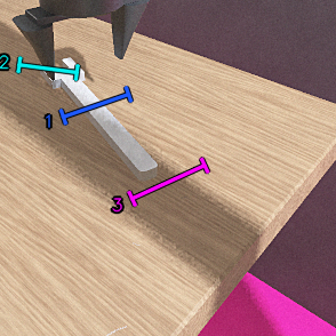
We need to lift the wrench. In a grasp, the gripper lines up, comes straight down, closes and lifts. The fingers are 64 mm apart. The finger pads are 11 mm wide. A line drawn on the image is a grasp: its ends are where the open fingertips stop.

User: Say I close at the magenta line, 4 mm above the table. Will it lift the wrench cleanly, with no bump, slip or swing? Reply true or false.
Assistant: false
